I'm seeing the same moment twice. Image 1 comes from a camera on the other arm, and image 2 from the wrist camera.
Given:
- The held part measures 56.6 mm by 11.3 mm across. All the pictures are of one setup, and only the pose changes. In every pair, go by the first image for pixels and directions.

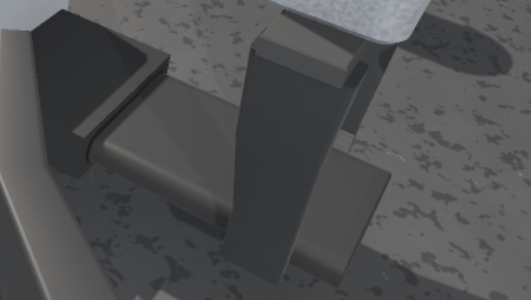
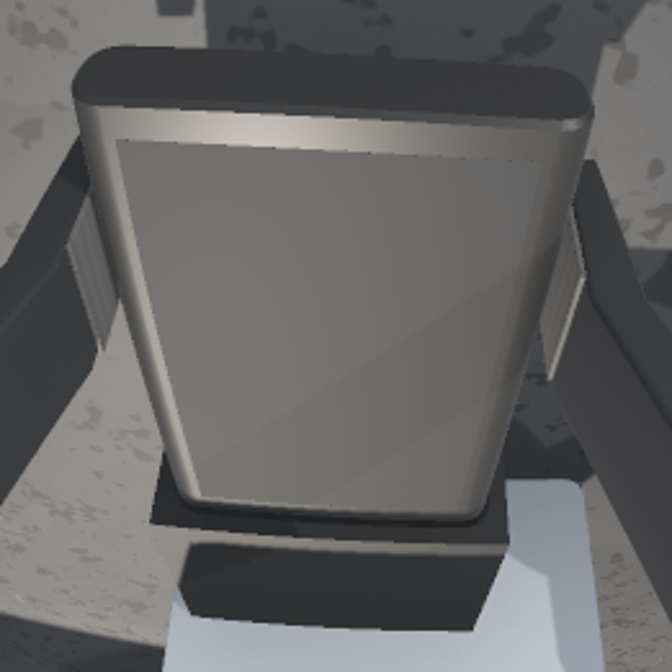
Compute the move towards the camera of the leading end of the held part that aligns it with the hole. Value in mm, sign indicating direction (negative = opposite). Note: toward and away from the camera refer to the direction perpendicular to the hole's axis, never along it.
0
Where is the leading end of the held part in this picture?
(127, 114)
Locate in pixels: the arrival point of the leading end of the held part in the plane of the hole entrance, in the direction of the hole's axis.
(127, 113)

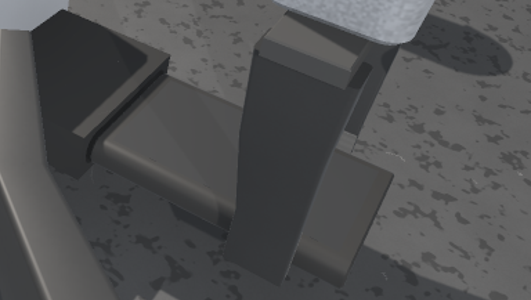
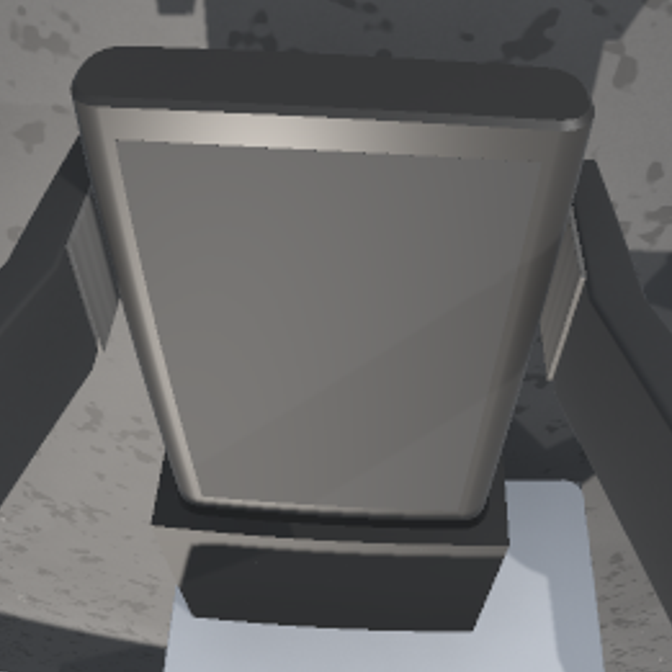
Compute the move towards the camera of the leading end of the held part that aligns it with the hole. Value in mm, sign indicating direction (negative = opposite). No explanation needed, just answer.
0
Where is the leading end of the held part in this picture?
(129, 114)
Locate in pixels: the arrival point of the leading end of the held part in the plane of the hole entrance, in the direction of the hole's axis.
(127, 113)

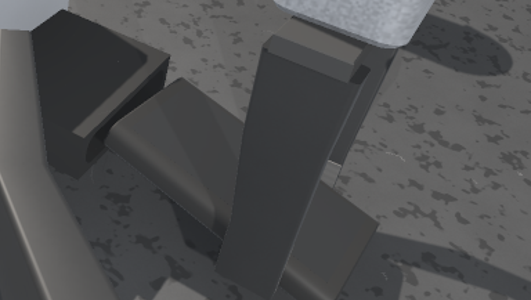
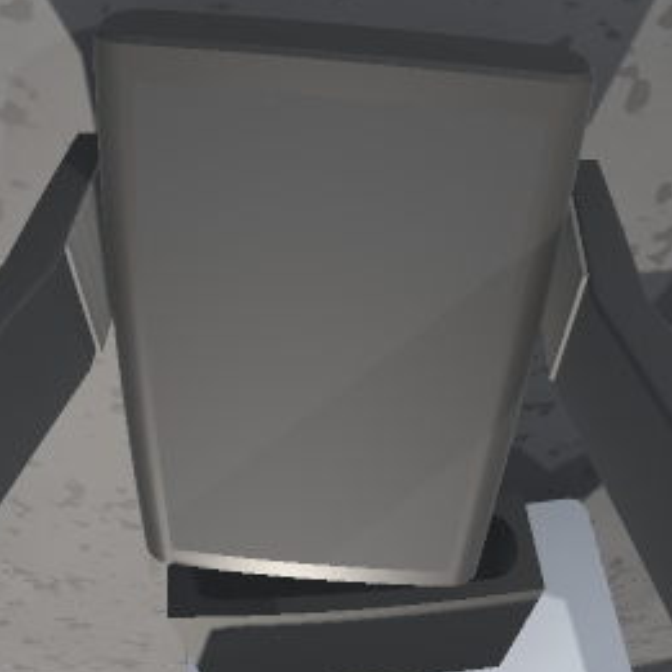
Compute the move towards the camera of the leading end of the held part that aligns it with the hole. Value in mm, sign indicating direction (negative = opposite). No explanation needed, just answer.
5
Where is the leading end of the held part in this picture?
(144, 107)
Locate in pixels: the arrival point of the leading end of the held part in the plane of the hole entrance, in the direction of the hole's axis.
(136, 104)

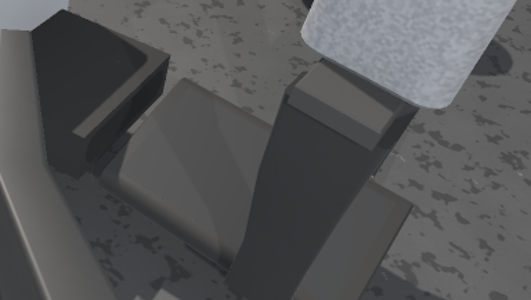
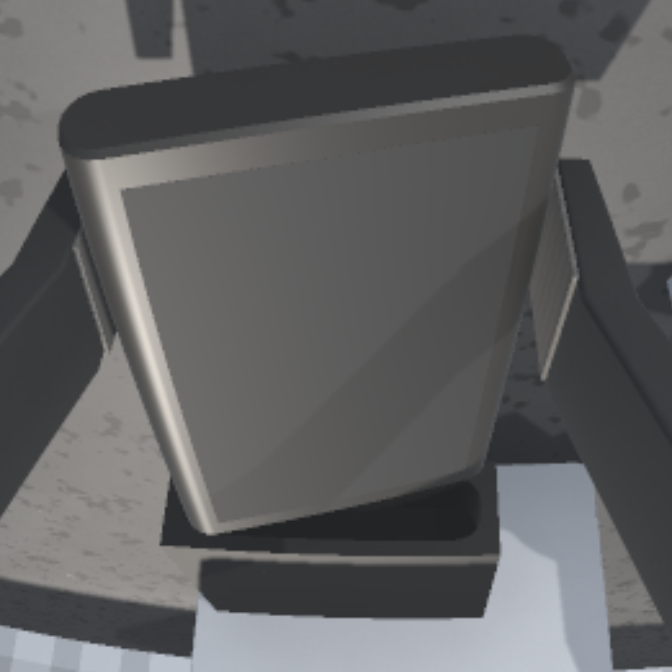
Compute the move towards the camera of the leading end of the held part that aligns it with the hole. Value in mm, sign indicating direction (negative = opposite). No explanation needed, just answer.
0
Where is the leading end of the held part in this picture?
(142, 129)
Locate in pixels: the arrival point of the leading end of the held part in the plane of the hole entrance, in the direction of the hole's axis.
(123, 120)
